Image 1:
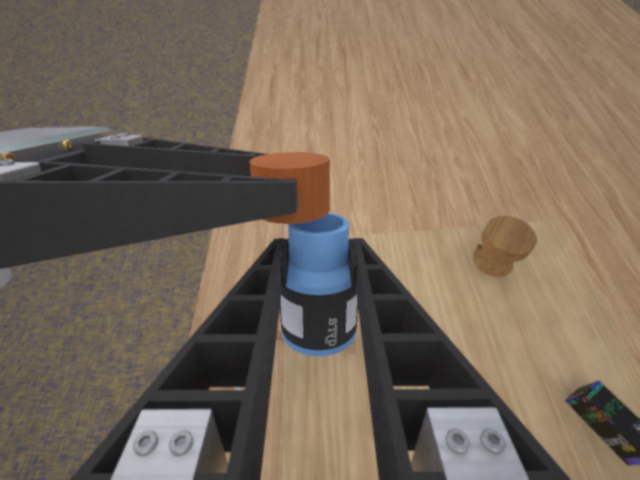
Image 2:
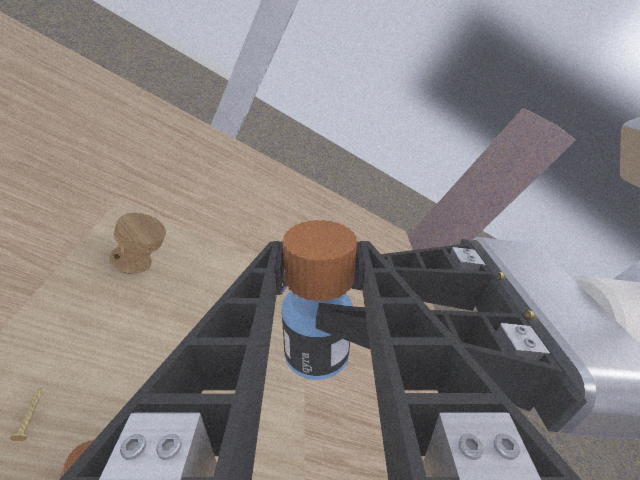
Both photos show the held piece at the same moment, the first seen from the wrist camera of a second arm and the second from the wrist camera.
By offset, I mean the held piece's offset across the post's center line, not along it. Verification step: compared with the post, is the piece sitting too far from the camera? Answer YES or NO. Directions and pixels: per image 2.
NO
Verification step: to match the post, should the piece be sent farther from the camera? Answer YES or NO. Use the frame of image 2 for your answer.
YES
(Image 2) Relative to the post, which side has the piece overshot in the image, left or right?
Right
